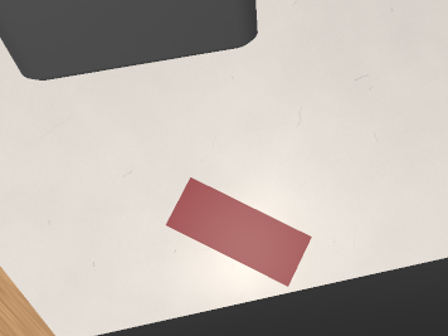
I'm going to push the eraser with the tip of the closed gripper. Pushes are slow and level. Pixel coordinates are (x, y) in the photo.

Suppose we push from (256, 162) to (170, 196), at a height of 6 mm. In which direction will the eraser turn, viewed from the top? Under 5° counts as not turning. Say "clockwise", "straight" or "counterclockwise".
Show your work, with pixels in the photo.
In the photo, it goes mostly left.
The center of mass is at (238, 231).
The push's line passes above the center of mass.
Pushing left, above the center of mass, turns it counterclockwise.
Answer: counterclockwise
